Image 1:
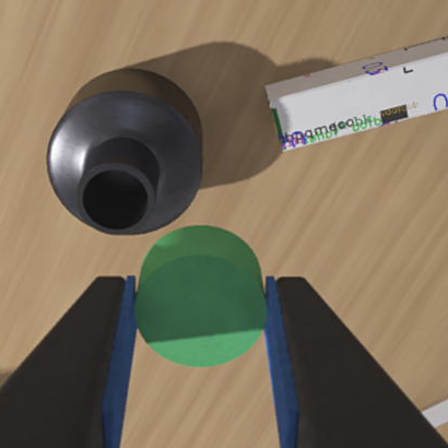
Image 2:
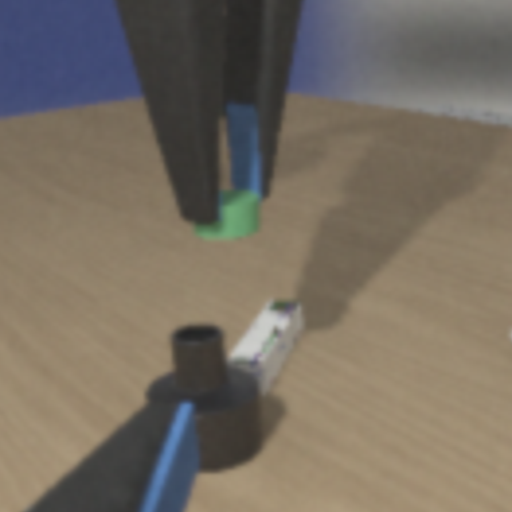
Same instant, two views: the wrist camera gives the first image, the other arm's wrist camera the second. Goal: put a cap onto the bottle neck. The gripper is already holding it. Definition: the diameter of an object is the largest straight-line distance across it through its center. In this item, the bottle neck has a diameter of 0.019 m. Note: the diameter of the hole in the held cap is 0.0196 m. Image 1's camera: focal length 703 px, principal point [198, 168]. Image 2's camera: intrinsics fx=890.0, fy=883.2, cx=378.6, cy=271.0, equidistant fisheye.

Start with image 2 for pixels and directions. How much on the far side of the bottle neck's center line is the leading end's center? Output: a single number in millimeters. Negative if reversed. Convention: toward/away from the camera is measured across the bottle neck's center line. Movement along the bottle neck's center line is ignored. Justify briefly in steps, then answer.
Image 2: leading end at [227, 230], bottle neck at [196, 333]
Image 1: leading end at [200, 278], bottle neck at [115, 200]
Let g be the gap along the axis, d the offset away from image 2's camera, and s the offset to the right in image 2
s ≈ 13.5 mm
In image 2 it looks 35.3 mm out along the axis: 0.93 g + 0.38 d - 0.01 s = 35.3
In image 1 it looks 10.5 mm out along the axis: 0.43 g - 0.71 d + 0.55 s = 10.5
Solving: g = 32.0 mm, d = 15.0 mm
Answer: 15.0

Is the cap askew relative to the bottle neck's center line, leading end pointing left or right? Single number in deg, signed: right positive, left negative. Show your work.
Leading end at [227, 230]
10 mm back along its center line: [225, 202]
If it were straight, that would be at [225, 202]
The difference has a component of 0.0 px right
At about 2.86 px/mm, that's 0.0 / 2.86 = 0.0 mm
Its rear end leans asin(0.0 / 10) = 0° that way
Answer: 0

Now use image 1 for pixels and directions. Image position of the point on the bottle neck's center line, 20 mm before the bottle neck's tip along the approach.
[104, 240]

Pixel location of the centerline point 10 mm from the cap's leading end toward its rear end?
[200, 307]

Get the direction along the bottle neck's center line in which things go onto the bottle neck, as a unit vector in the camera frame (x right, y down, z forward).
[0.00, -0.38, 0.93]

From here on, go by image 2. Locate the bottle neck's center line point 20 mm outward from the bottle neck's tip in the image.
[191, 278]

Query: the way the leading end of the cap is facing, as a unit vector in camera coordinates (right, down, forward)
[0.01, 0.95, 0.32]

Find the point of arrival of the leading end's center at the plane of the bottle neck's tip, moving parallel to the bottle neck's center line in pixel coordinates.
[233, 314]

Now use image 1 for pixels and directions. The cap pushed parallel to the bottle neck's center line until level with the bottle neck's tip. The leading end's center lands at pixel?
[200, 208]
